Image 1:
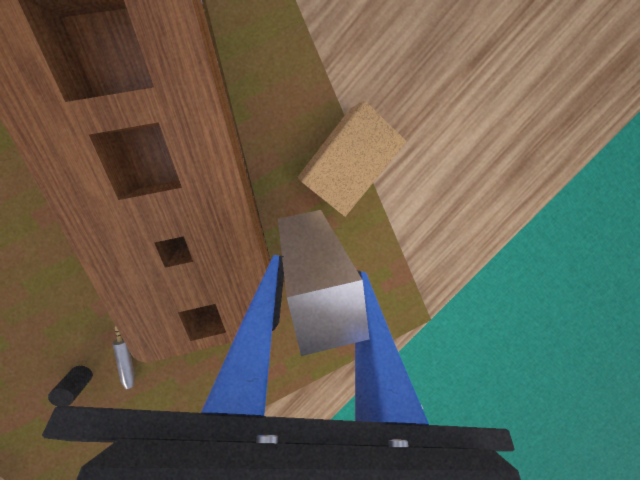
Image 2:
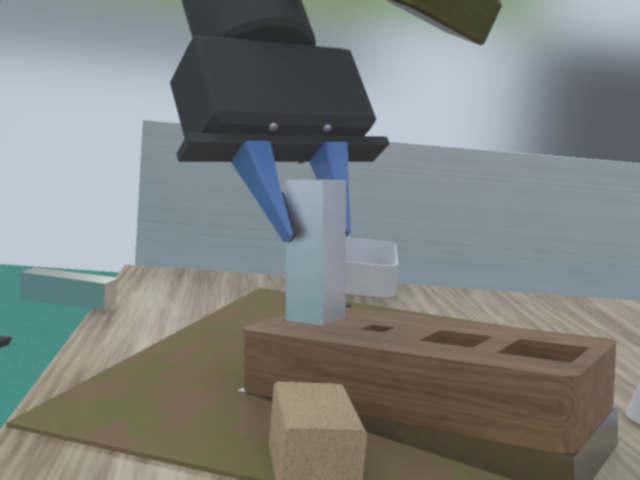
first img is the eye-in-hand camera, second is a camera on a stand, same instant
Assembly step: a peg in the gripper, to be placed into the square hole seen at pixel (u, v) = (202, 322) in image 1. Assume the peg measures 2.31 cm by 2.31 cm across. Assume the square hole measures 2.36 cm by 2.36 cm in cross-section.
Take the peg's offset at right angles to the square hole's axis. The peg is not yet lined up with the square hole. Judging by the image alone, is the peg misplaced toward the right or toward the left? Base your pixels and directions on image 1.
Toward the right

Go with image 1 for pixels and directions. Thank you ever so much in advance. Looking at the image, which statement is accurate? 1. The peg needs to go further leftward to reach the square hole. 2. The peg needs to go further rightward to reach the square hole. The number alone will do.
1

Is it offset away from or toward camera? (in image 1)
Toward

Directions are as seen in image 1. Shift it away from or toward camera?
Away

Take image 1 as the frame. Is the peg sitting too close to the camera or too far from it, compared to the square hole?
Too close

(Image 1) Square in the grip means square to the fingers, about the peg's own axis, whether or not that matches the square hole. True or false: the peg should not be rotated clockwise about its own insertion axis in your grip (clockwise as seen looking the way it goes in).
False

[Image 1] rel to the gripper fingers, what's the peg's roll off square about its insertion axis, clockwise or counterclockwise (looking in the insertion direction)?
counterclockwise

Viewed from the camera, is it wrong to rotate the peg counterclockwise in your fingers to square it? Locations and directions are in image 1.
Yes
